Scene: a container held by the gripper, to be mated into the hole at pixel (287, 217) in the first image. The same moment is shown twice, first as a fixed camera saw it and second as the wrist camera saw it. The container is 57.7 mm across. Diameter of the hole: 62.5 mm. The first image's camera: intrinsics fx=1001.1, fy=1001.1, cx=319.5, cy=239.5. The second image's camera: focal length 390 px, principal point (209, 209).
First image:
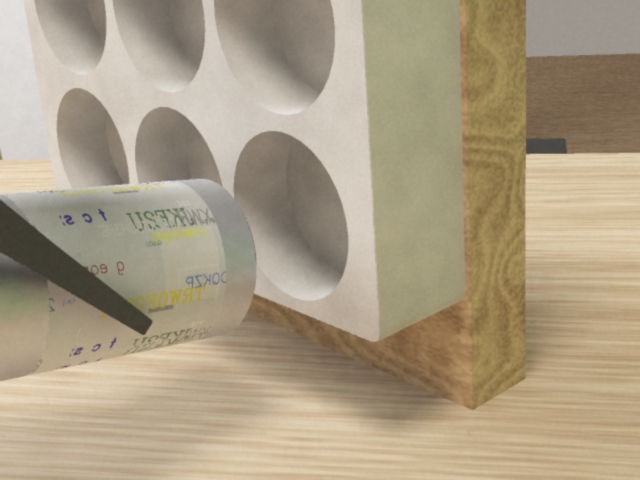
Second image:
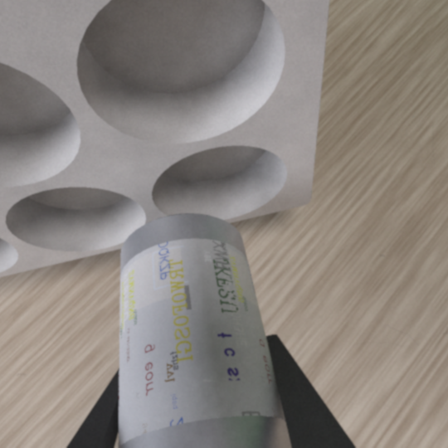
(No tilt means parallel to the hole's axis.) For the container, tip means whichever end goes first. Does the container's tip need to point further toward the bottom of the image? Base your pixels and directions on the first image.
No
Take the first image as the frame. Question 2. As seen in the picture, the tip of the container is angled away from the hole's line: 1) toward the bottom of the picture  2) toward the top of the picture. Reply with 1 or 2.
1
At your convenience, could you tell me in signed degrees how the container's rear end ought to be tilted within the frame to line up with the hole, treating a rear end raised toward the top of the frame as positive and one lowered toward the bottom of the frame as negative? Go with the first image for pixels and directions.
-10°
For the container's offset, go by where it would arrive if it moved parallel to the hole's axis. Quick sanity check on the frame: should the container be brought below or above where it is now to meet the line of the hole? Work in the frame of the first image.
Above
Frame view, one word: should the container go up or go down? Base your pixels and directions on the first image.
up
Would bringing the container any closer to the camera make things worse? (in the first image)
No
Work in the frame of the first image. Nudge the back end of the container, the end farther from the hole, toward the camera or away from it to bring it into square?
Away from it
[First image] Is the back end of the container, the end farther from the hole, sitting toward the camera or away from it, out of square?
Toward the camera
